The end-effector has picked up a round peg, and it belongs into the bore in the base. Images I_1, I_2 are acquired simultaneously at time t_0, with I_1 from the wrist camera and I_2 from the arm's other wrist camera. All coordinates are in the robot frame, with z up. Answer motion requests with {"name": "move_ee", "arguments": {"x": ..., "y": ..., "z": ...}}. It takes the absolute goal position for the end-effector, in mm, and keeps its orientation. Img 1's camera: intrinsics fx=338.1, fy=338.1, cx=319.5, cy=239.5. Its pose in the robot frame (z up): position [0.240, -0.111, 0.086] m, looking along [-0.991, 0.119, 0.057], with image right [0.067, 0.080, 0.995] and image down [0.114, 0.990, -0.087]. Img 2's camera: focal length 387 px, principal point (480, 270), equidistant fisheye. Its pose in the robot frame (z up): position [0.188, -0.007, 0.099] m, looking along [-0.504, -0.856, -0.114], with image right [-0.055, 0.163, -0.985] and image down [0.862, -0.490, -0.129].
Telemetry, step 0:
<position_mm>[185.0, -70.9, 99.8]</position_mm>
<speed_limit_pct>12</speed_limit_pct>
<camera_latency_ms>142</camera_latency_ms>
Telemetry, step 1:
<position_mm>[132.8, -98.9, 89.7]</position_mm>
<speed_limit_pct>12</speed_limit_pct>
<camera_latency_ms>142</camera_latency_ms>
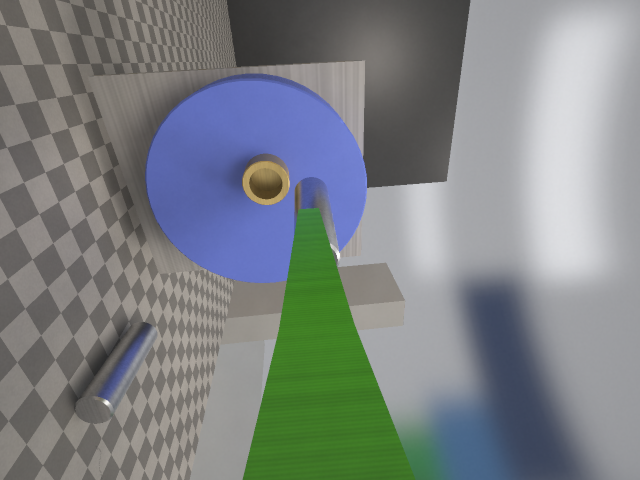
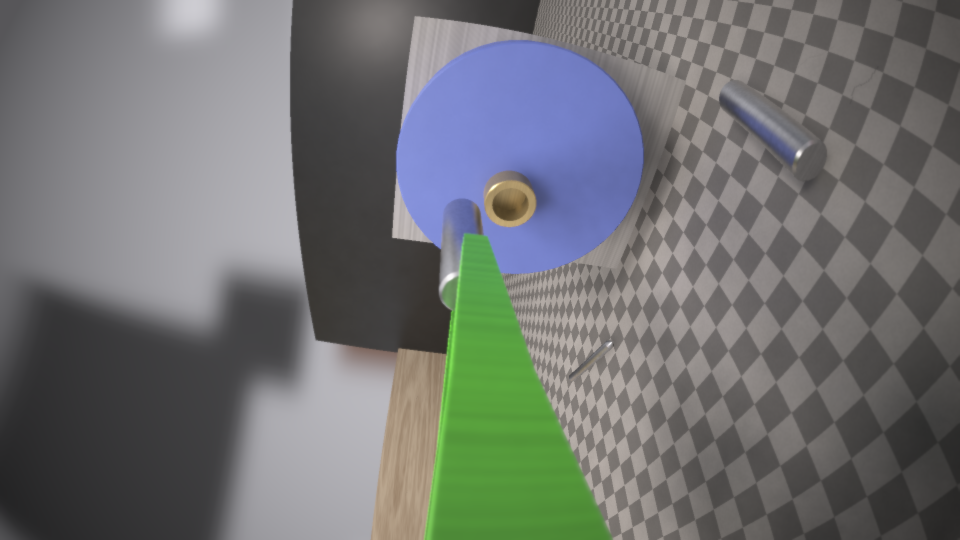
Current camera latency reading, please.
142 ms
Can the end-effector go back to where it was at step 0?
{"name": "move_ee", "arguments": {"x": 185.0, "y": -70.9, "z": 99.8}}
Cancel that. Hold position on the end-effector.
{"name": "move_ee", "arguments": {"x": 132.8, "y": -98.9, "z": 89.7}}
